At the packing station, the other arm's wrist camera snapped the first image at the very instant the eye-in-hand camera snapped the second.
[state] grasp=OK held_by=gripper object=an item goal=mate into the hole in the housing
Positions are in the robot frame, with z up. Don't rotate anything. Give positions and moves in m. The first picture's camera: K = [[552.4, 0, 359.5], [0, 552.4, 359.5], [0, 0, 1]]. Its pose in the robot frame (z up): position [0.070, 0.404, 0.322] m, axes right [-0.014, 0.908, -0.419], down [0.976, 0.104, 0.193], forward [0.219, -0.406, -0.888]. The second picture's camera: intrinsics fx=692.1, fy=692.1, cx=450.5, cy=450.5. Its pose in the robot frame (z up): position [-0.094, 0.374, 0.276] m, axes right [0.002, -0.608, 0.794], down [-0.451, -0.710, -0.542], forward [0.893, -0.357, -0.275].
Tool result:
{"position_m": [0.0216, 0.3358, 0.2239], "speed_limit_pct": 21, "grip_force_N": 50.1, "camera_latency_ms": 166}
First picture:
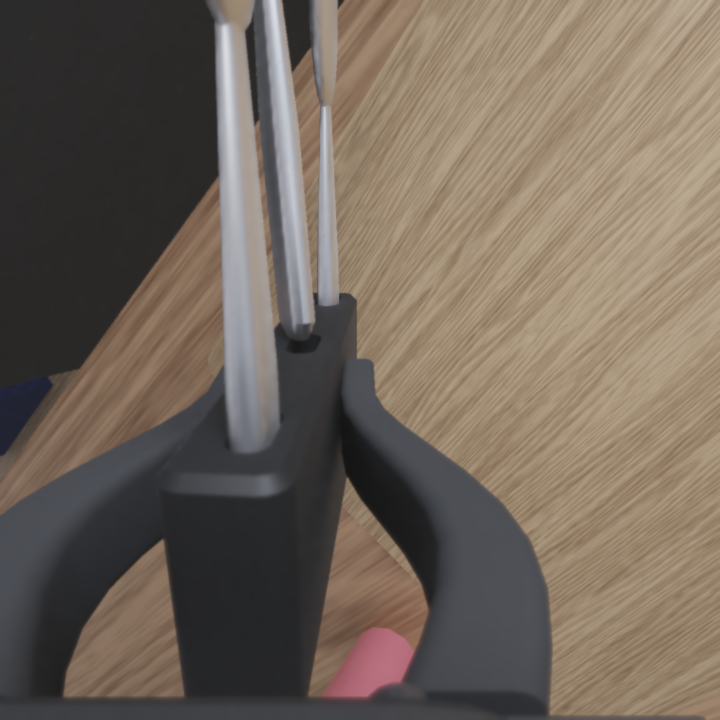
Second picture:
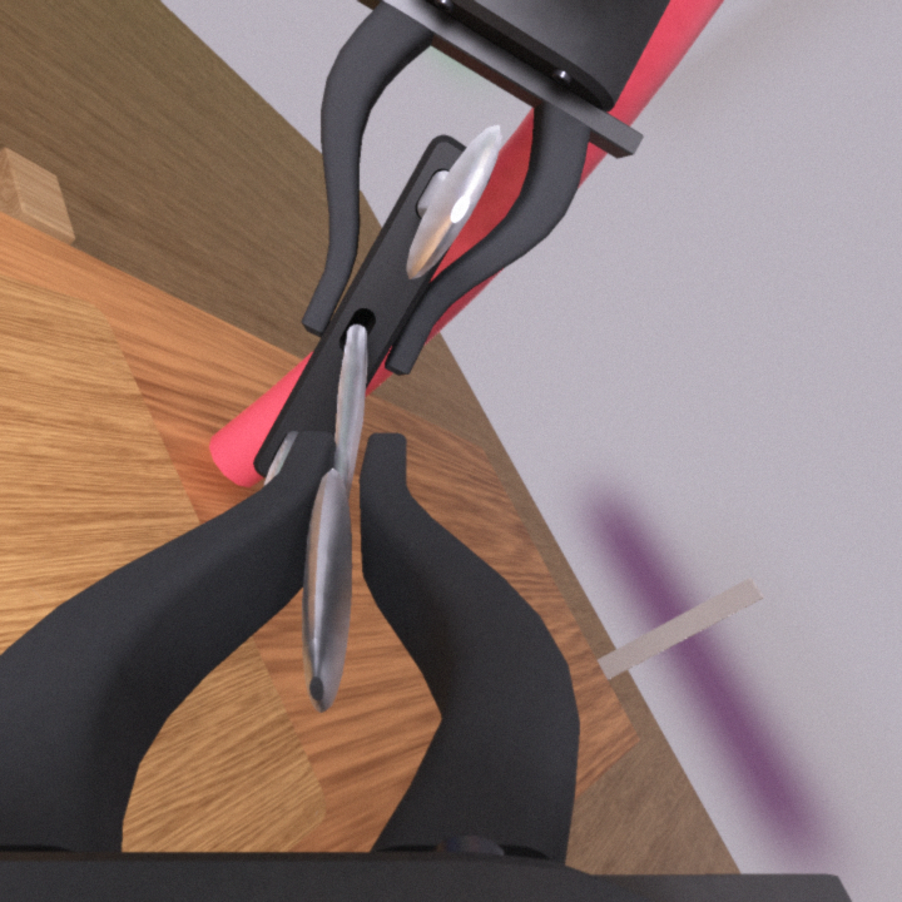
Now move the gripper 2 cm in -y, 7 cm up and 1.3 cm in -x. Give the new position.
[0.0086, 0.3158, 0.2939]
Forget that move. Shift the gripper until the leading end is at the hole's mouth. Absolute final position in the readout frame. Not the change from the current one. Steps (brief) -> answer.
Now at [0.0216, 0.3358, 0.2239]
Move by [0.0008, 0.0025, 0.0016]
x: 0.0216 + 0.0008 = 0.0224
y: 0.3358 + 0.0025 = 0.3383
z: 0.2239 + 0.0016 = 0.2255
Answer: [0.0224, 0.3383, 0.2255]
